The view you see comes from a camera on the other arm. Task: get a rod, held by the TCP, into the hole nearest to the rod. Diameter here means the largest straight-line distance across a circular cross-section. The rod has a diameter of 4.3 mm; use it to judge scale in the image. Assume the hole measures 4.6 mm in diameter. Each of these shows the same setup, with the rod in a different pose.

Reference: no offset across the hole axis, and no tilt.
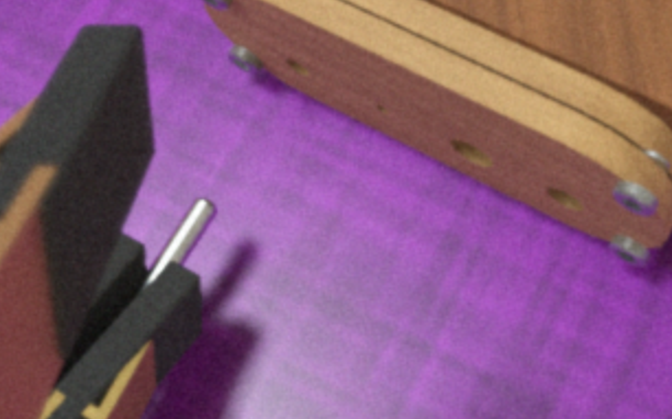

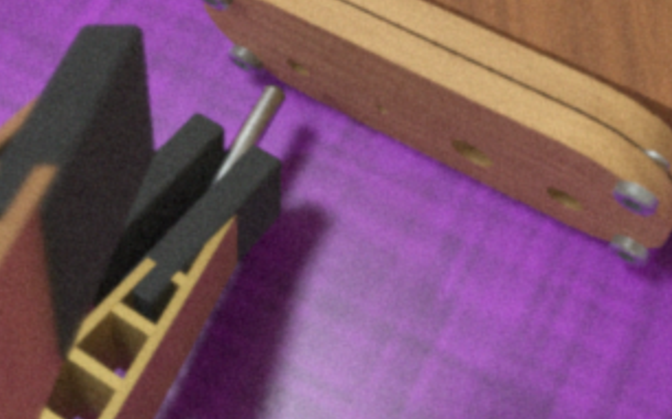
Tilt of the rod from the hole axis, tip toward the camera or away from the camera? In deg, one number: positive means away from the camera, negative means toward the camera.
+5
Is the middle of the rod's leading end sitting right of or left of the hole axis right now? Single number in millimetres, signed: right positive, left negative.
-0.8
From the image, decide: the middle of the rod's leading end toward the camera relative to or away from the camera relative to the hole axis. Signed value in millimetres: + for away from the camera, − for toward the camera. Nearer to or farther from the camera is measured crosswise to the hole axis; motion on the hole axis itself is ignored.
+2.7
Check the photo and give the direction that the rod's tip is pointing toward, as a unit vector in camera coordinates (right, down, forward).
[0.41, -0.75, 0.51]
